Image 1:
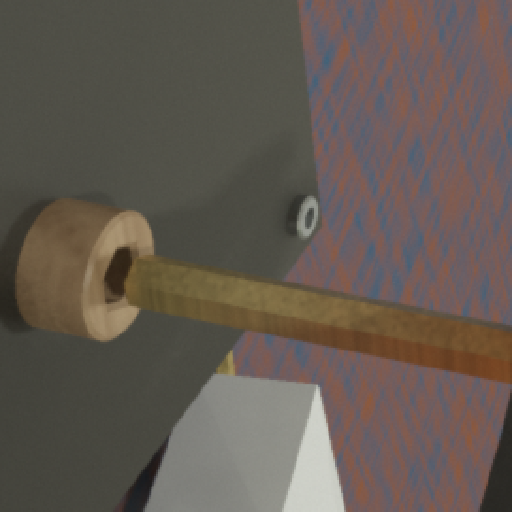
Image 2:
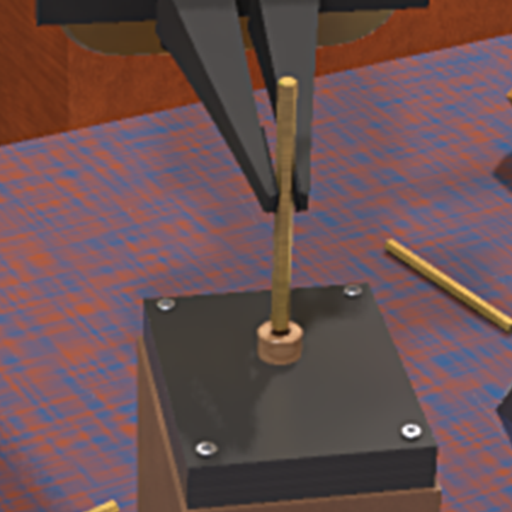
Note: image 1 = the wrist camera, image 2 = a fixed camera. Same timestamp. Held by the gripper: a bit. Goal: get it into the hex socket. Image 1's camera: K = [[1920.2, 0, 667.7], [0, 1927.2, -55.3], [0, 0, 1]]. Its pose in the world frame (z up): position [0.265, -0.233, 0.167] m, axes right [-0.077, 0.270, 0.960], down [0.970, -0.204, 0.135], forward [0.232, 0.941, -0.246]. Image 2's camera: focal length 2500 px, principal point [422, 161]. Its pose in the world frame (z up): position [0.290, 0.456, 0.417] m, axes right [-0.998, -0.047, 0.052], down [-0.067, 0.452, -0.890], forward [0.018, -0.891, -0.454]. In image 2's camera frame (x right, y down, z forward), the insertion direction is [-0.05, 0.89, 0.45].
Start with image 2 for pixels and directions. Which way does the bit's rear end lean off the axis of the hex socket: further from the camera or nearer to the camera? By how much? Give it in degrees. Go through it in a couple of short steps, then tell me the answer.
If it were straight, the bit would be seen about 59° from end-on
It's seen about 59° from end-on
Its rear end leans 59 - 59 = 0°
Answer: 0°
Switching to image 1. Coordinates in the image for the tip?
[136, 279]
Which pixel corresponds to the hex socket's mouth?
[122, 276]
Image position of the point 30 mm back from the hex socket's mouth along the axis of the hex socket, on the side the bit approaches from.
[445, 340]
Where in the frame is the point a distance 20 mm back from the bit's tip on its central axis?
[348, 321]
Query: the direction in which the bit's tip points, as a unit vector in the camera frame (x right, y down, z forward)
[-0.96, -0.14, 0.25]
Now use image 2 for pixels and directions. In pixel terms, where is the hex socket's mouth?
[280, 330]
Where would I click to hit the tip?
[279, 326]
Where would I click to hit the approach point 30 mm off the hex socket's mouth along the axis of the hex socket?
[283, 228]
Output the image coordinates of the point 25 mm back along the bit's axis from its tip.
[282, 241]
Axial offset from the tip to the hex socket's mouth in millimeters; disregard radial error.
1.3 mm
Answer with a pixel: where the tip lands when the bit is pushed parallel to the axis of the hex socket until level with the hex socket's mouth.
[279, 330]
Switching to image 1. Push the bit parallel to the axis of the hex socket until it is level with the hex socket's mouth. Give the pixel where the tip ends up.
[123, 276]
